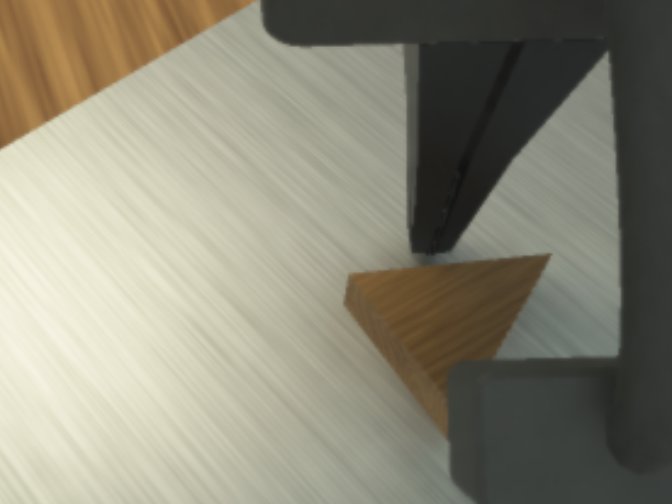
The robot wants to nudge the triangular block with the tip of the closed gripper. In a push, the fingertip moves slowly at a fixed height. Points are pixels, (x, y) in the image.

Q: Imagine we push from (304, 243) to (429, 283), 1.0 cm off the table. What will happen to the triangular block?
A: It slides along with almost no turn.
